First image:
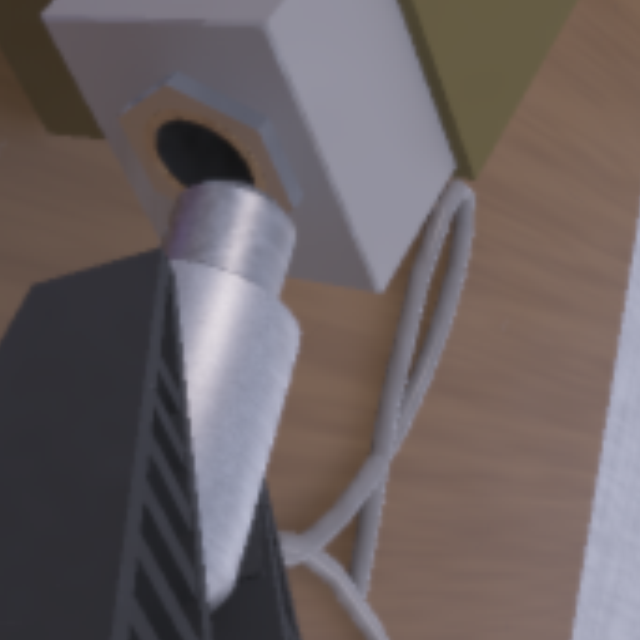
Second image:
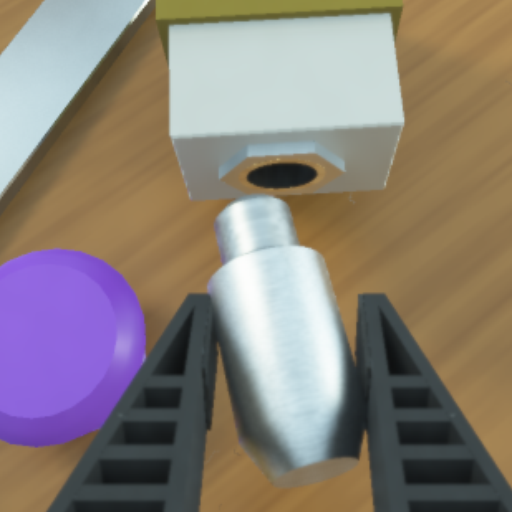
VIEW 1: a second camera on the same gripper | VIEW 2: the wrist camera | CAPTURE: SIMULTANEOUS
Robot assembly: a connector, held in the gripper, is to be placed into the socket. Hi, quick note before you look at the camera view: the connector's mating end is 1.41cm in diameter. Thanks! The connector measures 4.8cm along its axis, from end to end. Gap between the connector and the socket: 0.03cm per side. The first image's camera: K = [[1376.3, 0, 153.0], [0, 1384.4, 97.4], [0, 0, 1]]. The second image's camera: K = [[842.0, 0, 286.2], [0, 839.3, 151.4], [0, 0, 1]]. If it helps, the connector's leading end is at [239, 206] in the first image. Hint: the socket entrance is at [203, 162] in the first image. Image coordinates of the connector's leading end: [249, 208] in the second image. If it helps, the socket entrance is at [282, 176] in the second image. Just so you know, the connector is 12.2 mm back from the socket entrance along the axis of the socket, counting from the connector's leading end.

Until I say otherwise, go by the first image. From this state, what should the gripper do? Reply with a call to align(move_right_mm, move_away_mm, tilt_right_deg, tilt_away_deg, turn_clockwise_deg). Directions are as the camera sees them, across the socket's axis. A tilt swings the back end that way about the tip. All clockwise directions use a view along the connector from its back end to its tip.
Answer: align(-6.5, 15.8, -14, 0, 0)
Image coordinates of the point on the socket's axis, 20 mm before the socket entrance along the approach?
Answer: [120, 276]
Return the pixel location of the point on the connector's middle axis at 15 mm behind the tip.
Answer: [202, 322]
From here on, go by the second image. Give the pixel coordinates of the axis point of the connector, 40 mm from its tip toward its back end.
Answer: [303, 423]
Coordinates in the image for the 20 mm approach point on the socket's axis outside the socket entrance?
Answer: [288, 270]
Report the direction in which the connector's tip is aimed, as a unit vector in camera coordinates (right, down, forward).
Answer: [-0.23, -0.81, 0.54]
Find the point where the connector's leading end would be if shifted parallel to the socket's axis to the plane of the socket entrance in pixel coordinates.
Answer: [246, 147]
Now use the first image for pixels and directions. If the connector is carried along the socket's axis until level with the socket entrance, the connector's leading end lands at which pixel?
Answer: [289, 133]
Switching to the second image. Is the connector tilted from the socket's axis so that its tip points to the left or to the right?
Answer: Left
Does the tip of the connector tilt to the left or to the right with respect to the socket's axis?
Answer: Left
